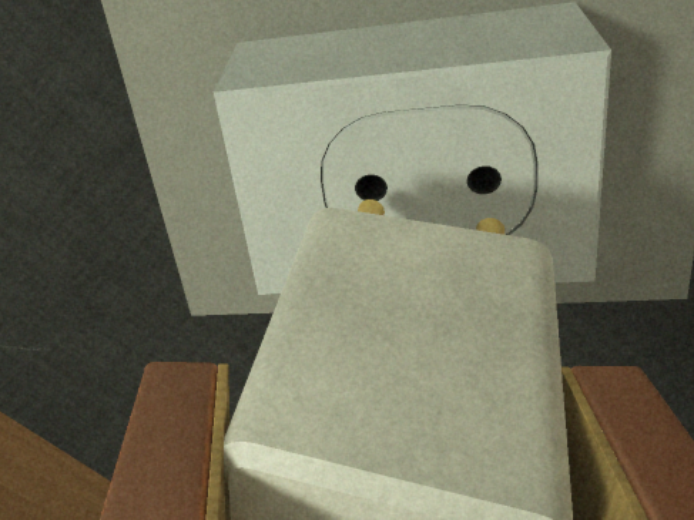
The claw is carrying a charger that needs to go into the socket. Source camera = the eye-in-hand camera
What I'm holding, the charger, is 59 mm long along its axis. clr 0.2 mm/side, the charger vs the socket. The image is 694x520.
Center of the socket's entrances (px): x=426, y=184
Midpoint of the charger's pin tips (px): x=429, y=217
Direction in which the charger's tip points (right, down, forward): [0.29, -0.53, 0.80]
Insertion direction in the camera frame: [0.15, -0.51, 0.85]
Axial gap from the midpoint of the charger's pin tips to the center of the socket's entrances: 0.87 cm
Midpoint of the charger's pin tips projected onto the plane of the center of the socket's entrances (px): x=427, y=189
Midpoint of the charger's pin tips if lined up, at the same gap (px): x=429, y=212

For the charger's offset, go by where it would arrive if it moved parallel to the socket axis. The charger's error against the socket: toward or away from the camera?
Away

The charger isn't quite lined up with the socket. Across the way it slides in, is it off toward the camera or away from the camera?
away

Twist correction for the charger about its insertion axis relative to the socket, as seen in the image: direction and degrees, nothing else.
counterclockwise 10°

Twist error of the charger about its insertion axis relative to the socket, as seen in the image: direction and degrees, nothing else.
clockwise 10°

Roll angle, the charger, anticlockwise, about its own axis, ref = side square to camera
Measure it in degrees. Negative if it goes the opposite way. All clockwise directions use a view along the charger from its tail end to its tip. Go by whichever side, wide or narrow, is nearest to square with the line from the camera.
0

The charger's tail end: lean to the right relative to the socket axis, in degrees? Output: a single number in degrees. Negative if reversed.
-8

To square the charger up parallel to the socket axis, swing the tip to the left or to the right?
Left
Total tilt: 8°
